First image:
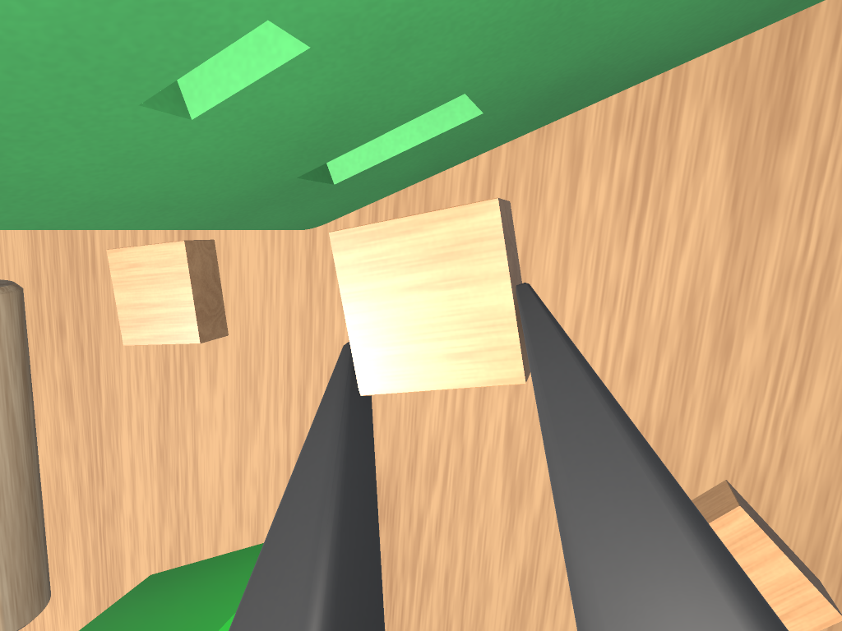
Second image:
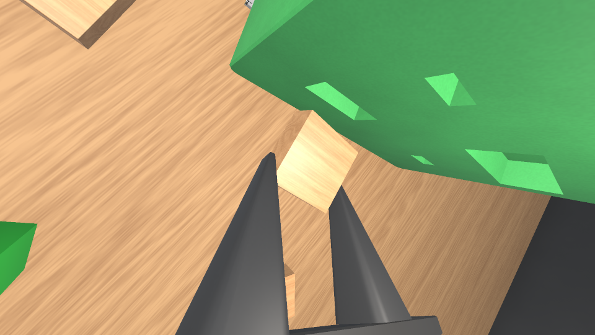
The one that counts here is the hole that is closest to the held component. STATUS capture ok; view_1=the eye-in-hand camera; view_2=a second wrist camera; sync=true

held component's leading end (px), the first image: (419, 216)
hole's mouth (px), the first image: (390, 145)
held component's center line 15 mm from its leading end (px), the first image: (434, 304)
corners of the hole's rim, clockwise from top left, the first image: (296, 178), (464, 93), (483, 113), (334, 184)
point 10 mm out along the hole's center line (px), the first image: (411, 204)
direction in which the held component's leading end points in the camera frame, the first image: [-0.17, -0.98, -0.12]
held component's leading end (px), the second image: (327, 132)
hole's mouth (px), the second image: (341, 103)
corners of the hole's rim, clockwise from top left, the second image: (304, 87), (325, 81), (376, 119), (354, 120)
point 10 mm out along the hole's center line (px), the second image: (333, 127)
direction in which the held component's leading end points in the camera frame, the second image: [0.49, -0.86, 0.13]
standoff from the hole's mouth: 12.0 mm
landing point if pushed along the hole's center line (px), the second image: (338, 104)
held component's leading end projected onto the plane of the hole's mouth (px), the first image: (395, 147)
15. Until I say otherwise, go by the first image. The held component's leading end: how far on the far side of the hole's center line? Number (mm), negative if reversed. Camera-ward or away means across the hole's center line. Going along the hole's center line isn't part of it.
2.0
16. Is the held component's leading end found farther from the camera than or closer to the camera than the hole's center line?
farther
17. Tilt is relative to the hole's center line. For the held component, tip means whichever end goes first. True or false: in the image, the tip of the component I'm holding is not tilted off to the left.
True
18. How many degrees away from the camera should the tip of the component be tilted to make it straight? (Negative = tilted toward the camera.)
4°
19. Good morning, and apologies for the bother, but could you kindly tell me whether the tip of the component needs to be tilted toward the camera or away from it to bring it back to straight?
Away
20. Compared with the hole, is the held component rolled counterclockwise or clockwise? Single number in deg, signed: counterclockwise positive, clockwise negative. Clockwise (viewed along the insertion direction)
0
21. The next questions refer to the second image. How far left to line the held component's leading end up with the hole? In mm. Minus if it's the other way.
-1.3
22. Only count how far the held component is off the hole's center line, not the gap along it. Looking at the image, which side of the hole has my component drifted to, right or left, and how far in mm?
Left, 1.3 mm
